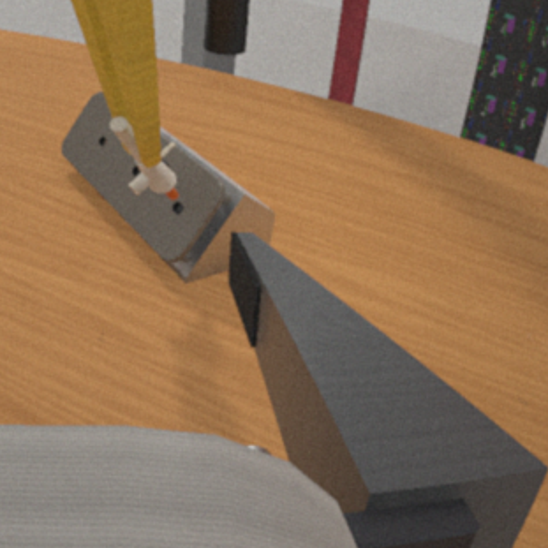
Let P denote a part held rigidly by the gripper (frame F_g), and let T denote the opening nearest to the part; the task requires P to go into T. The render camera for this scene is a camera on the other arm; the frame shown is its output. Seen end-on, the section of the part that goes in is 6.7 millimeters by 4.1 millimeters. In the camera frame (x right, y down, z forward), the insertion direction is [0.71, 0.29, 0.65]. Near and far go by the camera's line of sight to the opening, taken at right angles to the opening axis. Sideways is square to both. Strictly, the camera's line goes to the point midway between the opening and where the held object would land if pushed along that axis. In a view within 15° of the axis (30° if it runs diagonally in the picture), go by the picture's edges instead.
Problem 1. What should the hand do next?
Tilt the part's back end 18° down in the image, pivoting on its tip. Shift the part 3.8 mm down in the image and 2.0 mm away from the camera. Then push it straight in.

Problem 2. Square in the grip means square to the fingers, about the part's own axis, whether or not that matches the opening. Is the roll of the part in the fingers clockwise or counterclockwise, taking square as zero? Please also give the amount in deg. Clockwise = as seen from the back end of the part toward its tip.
Unclear from this view: somewhere between 12° clockwise and 27° counterclockwise. I'd look again from closer, or from another side.
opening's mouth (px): (177, 208)
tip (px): (173, 195)
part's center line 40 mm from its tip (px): (124, 131)
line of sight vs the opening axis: 47°
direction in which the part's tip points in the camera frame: [0.51, 0.54, 0.67]
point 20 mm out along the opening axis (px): (145, 191)
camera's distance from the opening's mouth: 27.8 cm
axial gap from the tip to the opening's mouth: 7.6 mm
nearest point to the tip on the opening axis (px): (165, 201)
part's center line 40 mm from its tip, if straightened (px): (103, 158)
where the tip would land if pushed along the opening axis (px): (184, 201)
